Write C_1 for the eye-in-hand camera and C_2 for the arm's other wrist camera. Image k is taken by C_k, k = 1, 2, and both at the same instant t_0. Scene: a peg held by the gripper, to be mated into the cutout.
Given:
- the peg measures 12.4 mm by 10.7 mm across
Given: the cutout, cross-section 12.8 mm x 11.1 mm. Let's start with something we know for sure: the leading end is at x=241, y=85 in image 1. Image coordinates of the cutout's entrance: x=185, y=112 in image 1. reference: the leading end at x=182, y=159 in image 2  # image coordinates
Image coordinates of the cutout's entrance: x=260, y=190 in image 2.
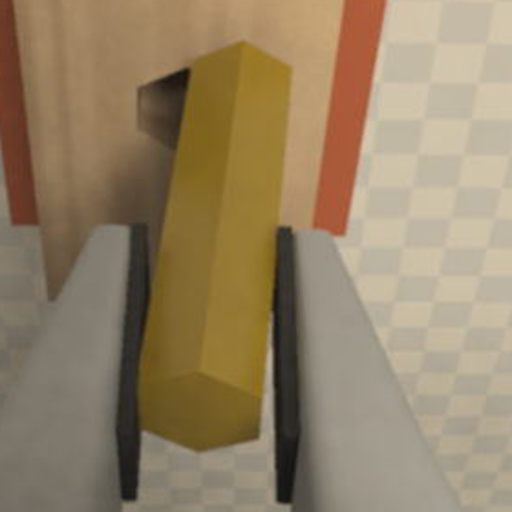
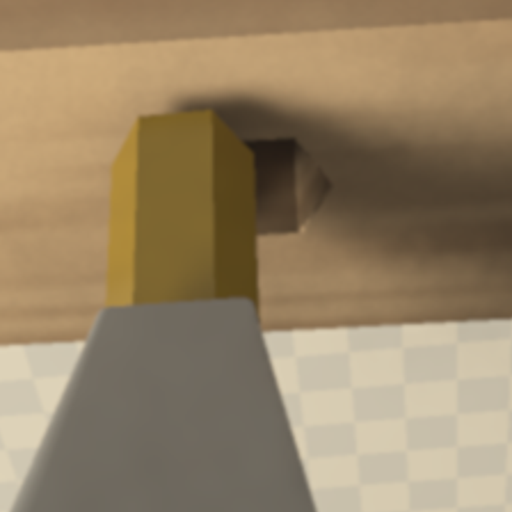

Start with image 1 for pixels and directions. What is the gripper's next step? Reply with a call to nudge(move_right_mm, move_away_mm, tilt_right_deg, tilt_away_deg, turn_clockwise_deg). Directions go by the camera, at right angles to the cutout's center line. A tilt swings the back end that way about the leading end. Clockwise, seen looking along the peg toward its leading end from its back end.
nudge(-6.2, 6.4, 5, 0, 1)
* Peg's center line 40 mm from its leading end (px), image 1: x=202, y=382
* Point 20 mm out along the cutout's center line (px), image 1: x=179, y=240
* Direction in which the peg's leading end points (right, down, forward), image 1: [0.09, -0.76, 0.64]
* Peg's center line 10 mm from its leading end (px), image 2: x=182, y=245
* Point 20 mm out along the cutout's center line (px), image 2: x=264, y=349
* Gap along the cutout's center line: 2.7 mm
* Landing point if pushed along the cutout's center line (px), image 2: x=182, y=140
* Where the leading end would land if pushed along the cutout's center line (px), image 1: x=241, y=70
